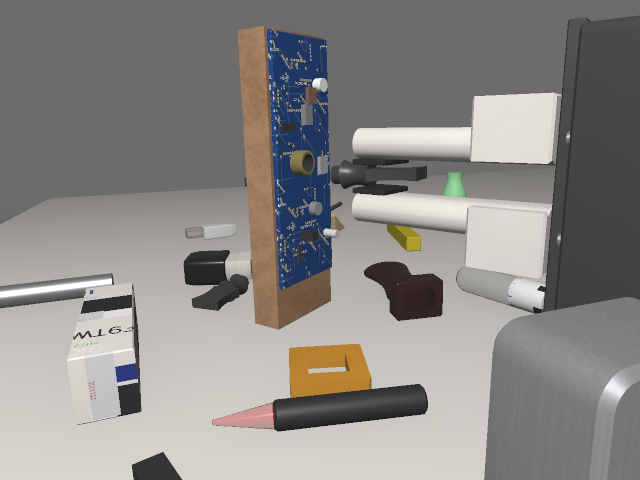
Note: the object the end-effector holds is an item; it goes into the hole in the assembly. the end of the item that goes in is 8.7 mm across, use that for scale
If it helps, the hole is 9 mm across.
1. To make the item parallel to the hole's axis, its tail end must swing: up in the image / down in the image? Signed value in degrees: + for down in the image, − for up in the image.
3

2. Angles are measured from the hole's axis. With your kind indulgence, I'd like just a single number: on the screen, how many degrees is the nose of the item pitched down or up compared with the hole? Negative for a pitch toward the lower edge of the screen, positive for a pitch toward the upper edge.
-3°

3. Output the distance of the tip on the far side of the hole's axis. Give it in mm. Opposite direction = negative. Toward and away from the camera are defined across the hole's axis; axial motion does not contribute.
-4.7

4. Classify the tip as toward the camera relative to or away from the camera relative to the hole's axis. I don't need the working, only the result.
toward

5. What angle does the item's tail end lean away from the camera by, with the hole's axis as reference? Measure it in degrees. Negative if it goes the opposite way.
8

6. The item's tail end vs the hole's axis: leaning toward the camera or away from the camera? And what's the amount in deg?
8° away

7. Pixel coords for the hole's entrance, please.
(308, 163)

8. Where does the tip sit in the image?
(334, 174)

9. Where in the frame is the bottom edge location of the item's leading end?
(334, 183)

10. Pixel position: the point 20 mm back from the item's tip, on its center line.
(373, 174)

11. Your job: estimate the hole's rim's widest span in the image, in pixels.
18

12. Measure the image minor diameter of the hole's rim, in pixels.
10

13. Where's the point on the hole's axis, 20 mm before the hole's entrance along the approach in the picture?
(341, 164)

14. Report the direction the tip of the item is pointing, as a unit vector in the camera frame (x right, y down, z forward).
[-0.89, -0.03, 0.46]

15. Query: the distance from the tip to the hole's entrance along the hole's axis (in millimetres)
18.8

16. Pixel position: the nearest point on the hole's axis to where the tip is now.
(339, 163)

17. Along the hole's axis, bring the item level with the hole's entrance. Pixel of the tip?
(302, 173)
